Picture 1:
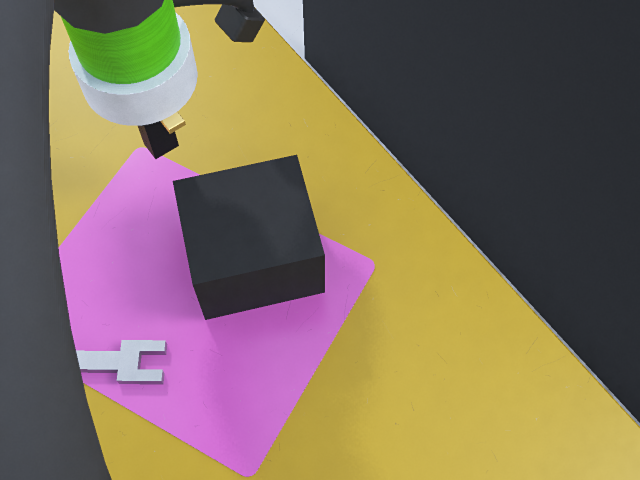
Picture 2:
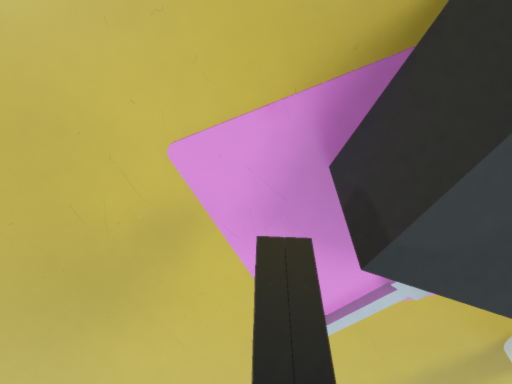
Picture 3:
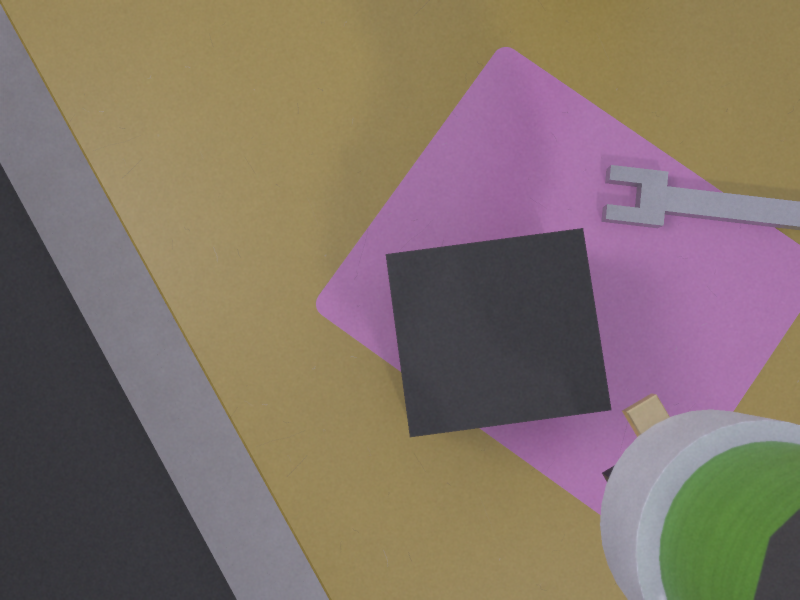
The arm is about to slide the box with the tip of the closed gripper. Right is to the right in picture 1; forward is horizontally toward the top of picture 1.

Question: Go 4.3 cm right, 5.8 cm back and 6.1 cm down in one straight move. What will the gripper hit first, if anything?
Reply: The box
